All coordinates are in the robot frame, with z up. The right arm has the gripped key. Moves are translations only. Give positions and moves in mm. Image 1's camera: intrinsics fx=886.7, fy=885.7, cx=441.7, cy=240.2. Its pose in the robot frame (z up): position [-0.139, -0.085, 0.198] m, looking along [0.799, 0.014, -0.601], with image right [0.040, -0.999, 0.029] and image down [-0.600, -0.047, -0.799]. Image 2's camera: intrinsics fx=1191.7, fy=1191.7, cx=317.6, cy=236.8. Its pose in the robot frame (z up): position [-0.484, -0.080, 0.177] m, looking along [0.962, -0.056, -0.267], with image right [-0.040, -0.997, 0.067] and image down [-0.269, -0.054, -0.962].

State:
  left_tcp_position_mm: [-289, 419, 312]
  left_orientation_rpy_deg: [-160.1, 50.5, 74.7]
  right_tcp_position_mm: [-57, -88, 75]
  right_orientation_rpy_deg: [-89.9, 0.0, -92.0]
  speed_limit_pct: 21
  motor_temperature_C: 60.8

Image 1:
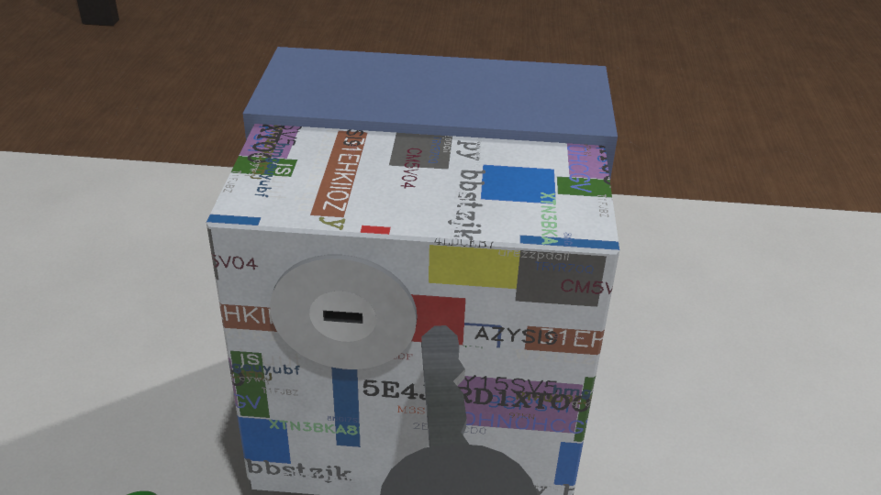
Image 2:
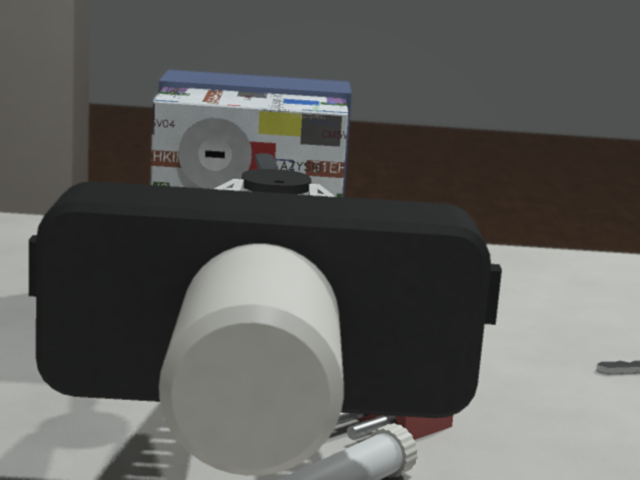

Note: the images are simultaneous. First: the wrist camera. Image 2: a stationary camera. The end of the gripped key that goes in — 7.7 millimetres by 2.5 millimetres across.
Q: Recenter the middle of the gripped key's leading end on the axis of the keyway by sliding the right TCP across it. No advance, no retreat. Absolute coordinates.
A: [-56, -68, 74]
